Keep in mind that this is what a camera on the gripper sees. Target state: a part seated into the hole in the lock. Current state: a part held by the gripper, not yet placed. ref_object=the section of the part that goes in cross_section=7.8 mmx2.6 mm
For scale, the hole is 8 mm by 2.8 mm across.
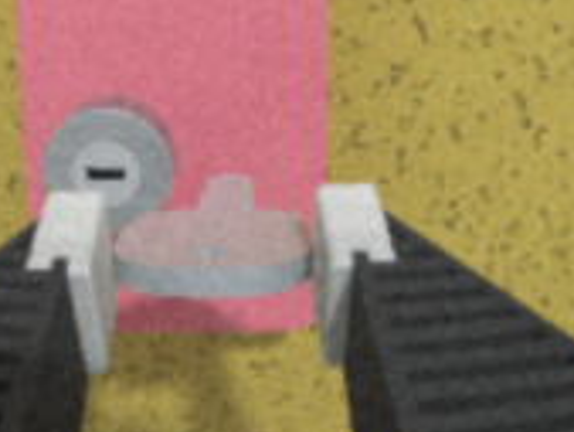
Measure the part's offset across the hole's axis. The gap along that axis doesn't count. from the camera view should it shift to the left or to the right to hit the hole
to the left
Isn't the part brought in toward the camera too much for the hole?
Yes
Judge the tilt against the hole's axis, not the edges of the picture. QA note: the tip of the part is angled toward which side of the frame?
Right
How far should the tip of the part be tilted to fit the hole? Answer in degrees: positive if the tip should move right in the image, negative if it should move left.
-5°
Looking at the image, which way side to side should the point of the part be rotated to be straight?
Left
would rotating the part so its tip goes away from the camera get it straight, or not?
no
